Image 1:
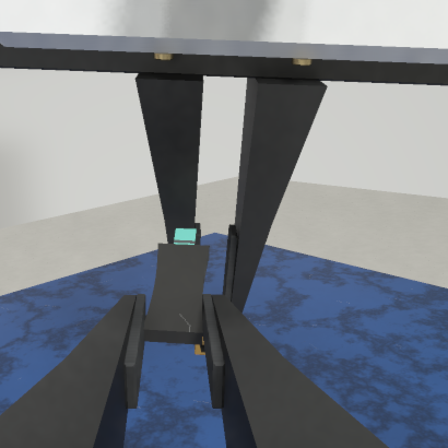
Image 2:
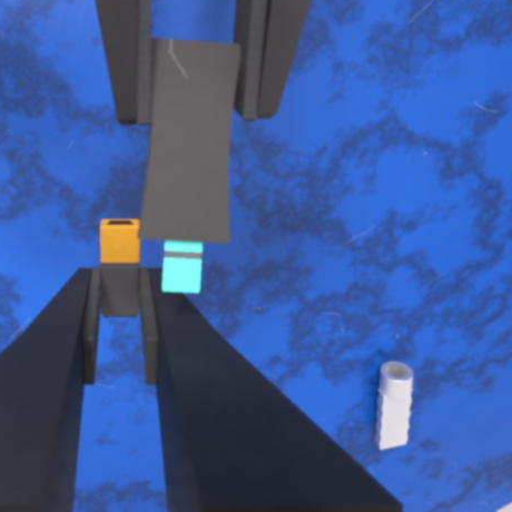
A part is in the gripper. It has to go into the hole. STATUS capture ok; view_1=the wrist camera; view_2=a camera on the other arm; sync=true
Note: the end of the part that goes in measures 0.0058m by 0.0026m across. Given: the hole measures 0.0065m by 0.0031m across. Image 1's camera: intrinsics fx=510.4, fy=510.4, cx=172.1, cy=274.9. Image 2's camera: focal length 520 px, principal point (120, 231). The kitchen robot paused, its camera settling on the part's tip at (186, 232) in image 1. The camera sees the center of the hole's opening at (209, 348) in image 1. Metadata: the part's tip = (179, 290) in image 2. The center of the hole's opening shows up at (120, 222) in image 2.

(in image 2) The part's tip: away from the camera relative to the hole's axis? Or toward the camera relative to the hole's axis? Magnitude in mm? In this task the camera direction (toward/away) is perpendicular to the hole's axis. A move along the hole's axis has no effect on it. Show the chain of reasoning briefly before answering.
Image 2: tip at (179, 290), hole at (120, 222)
Image 1: tip at (186, 232), hole at (209, 348)
Let g be the gap along the axis, d the offset away from image 2's camera, and s the offset to the right in image 2
s ≈ 11.4 mm
In image 2 it looks -10.7 mm out along the axis: 0.95 g + 0.31 d - 0.01 s = -10.7
In image 1 it looks -33.1 mm out along the axis: 0.59 g + 0.8 d - 0.12 s = -33.1
Solving: g = 2.4 mm, d = -41.4 mm
Answer: Toward, 41.4 mm

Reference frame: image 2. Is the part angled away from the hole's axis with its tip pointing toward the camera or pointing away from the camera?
Toward

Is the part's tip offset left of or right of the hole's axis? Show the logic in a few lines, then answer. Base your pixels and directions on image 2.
Tip at (179, 290), hole at (120, 222)
Gap along the axis ≈ 2.1 mm
Pushed straight in, it lands at (178, 302)
Its miss has a component of 57.8 px right
Scale that way ≈ 5.09 px/mm
Offset = 57.8 / 5.09 = 11.4 mm
Answer: Right

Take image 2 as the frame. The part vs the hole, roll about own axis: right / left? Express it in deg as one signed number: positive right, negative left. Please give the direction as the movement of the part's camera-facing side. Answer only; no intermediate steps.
2
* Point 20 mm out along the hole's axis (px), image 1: (210, 389)
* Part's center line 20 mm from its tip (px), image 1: (179, 281)
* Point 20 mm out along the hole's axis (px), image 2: (120, 136)
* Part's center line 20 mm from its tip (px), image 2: (187, 163)
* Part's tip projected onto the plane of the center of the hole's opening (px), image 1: (186, 229)
